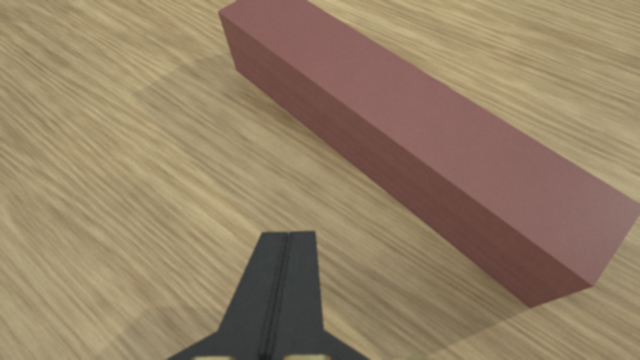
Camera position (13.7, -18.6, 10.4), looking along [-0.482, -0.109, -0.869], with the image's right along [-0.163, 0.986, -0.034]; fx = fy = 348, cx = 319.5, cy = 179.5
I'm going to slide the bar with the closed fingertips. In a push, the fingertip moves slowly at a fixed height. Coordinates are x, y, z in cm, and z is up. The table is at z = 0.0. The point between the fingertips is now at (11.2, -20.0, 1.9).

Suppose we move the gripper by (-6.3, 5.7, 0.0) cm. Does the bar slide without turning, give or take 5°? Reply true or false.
false

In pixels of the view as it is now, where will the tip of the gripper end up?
(504, 90)

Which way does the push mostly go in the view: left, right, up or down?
right
